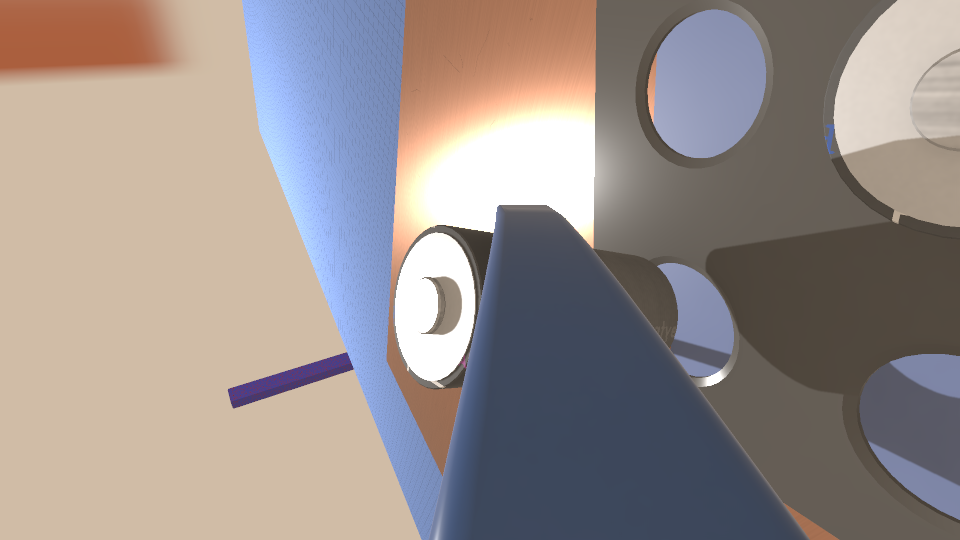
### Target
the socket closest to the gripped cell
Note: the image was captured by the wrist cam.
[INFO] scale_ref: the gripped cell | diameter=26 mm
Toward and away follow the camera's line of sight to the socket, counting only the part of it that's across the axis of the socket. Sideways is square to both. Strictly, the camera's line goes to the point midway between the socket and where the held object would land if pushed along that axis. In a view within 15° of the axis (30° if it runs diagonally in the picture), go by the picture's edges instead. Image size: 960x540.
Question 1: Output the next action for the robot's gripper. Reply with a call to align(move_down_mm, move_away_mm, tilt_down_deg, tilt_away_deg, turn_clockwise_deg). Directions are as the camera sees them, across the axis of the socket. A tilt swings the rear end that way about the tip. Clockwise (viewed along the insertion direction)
align(5.7, -0.2, 13, 16, 0)
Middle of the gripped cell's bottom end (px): (624, 313)
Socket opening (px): (677, 321)
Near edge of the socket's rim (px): (723, 305)
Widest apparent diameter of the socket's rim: 123 px
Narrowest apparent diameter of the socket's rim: 87 px
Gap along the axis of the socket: 13 mm
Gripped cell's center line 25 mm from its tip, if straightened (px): (530, 348)
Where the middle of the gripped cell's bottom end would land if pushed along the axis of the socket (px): (665, 298)
